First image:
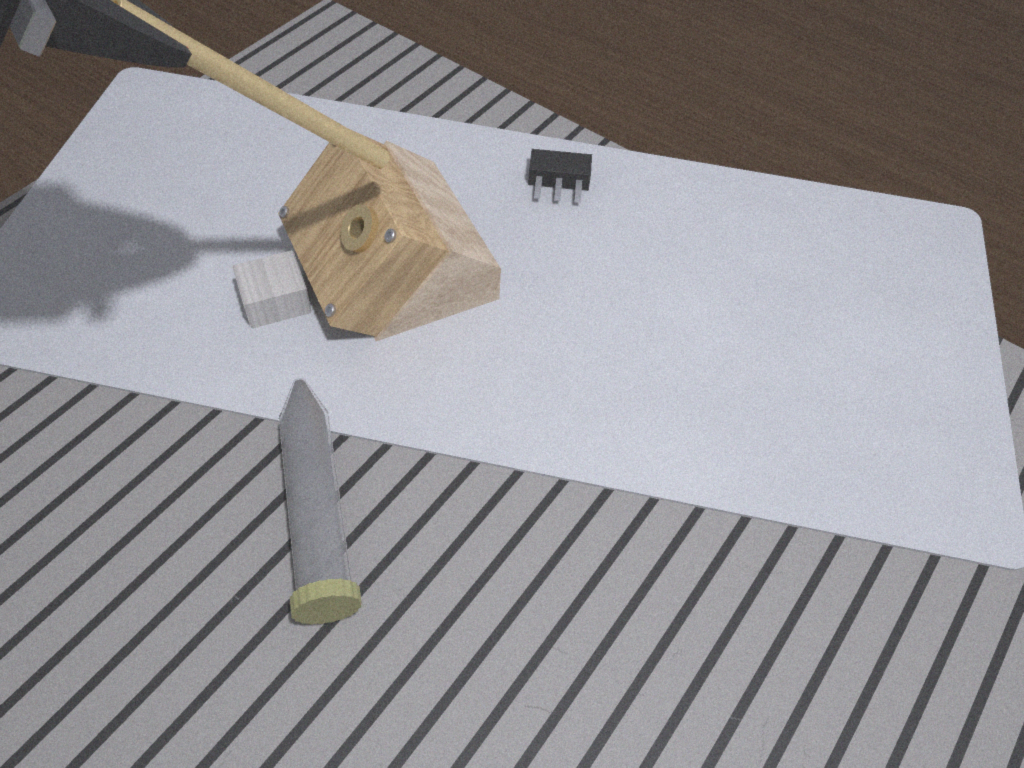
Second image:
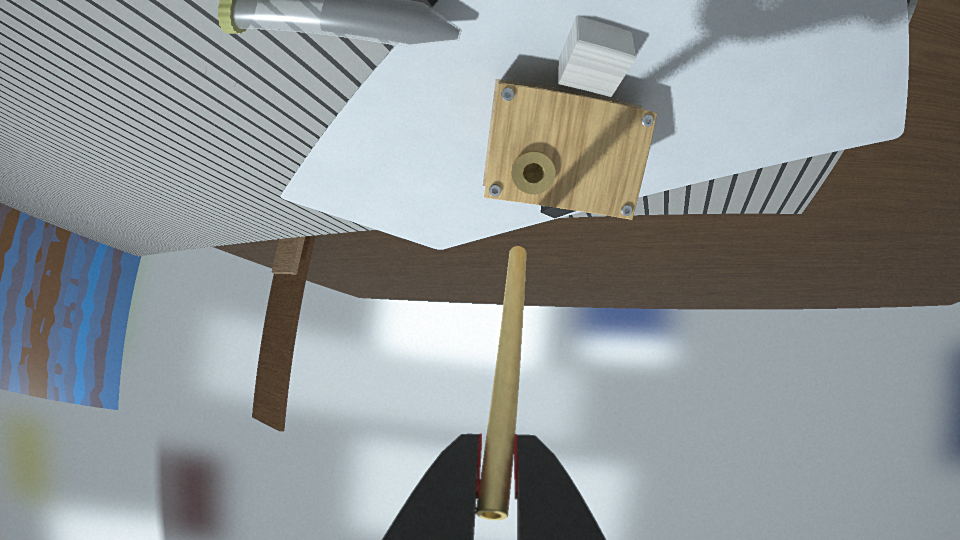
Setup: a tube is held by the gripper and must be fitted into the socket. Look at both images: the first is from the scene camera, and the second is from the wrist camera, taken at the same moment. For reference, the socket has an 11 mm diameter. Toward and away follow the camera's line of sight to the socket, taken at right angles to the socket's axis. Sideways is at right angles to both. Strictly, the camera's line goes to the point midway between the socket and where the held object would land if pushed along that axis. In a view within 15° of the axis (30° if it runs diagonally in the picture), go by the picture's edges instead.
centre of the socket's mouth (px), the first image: (356, 227)
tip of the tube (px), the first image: (381, 159)
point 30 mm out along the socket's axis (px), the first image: (306, 210)
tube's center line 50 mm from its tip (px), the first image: (301, 114)
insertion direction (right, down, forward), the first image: [0.64, 0.14, 0.75]
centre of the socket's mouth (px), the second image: (533, 173)
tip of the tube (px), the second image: (517, 253)
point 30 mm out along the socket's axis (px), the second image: (538, 189)
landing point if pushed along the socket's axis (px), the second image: (516, 241)
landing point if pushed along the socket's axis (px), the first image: (406, 169)

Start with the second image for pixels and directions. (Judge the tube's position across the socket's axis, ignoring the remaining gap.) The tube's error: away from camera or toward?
Away from the camera.

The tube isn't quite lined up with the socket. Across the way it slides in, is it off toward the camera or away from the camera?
away

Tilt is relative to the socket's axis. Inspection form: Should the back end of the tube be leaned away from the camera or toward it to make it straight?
The back end should be leaned 5° toward the camera.

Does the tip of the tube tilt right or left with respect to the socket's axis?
right

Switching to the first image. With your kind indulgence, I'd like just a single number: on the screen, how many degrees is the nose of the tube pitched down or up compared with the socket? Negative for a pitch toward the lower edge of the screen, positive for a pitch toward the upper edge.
-4°

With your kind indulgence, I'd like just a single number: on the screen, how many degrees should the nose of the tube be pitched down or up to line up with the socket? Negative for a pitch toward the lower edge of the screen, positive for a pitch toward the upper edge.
+4°

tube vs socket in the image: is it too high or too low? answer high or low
high

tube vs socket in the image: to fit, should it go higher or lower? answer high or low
low
